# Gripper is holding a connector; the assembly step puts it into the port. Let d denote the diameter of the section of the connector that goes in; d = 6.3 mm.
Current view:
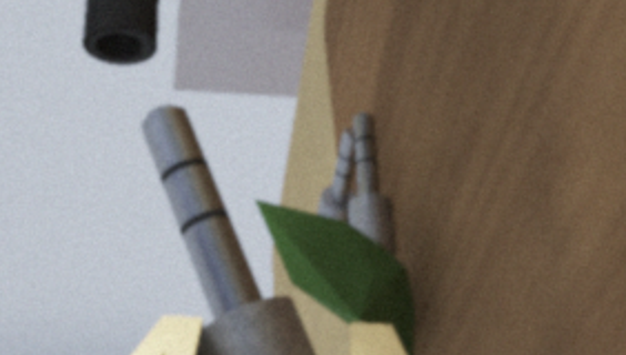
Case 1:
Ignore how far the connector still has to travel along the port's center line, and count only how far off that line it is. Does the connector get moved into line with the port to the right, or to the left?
left

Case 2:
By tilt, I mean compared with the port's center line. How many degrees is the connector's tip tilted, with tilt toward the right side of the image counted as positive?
-20°

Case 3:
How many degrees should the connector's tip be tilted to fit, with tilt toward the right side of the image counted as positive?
20°

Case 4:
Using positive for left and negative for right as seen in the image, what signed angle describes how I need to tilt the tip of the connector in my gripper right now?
-20°
